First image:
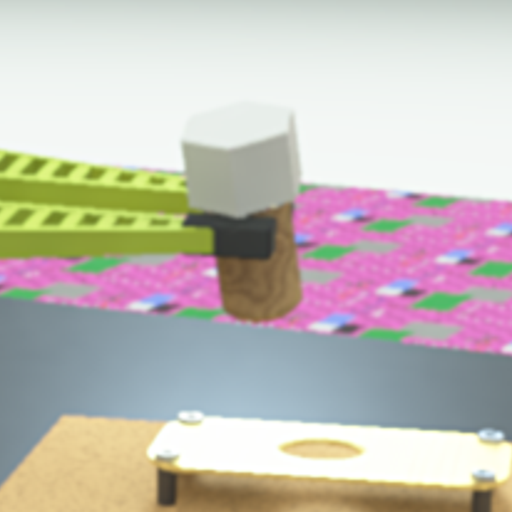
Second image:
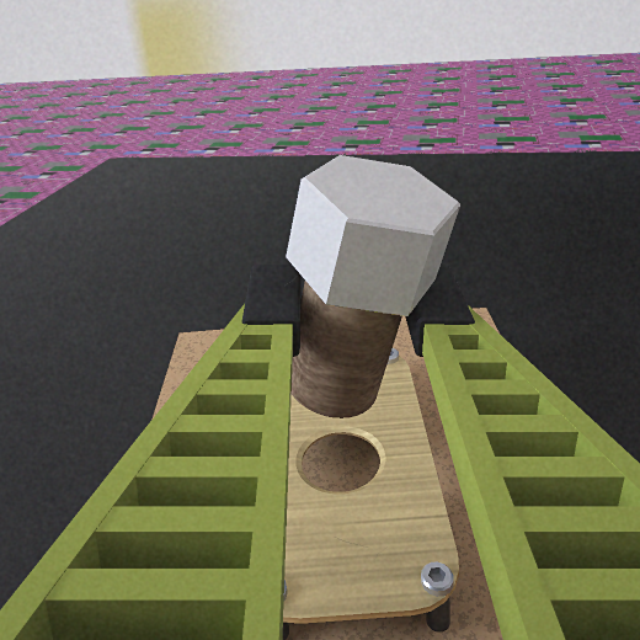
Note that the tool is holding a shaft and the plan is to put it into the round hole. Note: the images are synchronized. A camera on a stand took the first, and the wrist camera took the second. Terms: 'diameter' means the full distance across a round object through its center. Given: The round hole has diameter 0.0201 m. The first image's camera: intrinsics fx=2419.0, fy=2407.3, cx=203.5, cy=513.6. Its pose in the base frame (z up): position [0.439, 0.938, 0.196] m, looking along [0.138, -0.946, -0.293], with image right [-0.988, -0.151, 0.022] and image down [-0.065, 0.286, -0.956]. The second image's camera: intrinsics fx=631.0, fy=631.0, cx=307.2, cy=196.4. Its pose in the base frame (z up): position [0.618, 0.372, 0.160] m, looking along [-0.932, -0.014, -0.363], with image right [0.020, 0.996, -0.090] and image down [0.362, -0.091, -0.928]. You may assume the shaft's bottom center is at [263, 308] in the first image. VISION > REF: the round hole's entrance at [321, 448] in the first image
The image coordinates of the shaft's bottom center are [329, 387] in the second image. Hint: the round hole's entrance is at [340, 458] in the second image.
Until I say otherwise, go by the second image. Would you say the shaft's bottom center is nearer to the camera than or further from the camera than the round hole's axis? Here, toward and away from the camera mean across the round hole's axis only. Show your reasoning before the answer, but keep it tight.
The second image: bottom at [329, 387], round hole at [340, 458]
The first image: bottom at [263, 308], round hole at [321, 448]
Let g be the gap along the axis, d the offset away from the second image's camera, and s the offset to the right in the second image
s ≈ -1.0 mm
In the second image it looks 13.9 mm out along the axis: 0.72 g + 0.69 d = 13.9
In the first image it looks -15.3 mm across the axis (right is positive): 1.0 d - 0.09 s = -15.3
Solving: g = 34.1 mm, d = -15.4 mm
Answer: nearer
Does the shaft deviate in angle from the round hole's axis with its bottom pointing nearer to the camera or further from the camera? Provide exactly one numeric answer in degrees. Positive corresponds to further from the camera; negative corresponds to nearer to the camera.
7
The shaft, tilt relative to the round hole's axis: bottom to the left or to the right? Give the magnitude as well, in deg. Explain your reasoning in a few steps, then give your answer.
Bottom at [329, 387]
30 mm back along its center line: [360, 272]
If it were straight, that would be at [317, 261]
The difference has a component of 40.9 px to the right
At about 5.21 px/mm, that's 40.9 / 5.21 = 7.9 mm
Its upper end leans asin(7.9 / 30) = 15° that way, so its bottom points to the left
Answer: 15° left
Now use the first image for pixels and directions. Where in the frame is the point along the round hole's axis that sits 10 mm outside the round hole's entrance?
[323, 409]
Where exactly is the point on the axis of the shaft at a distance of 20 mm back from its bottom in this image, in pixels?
[252, 233]
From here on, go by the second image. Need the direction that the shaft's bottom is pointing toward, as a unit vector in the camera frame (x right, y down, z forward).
[-0.18, 0.87, 0.46]
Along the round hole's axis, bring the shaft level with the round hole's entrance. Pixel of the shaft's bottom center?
[340, 508]
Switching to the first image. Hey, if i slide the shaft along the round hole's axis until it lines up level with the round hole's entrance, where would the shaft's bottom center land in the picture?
[259, 444]
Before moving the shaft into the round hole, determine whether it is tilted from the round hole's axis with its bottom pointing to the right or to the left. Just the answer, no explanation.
right
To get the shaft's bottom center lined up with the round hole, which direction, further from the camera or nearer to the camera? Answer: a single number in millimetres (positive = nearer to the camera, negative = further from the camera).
2.6
